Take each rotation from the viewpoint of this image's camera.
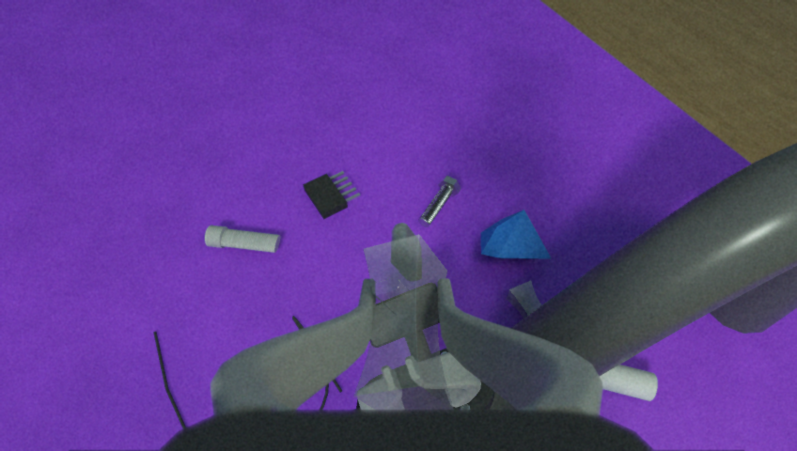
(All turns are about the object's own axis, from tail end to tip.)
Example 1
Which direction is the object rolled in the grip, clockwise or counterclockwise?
counterclockwise
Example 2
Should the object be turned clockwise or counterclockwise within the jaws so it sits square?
clockwise
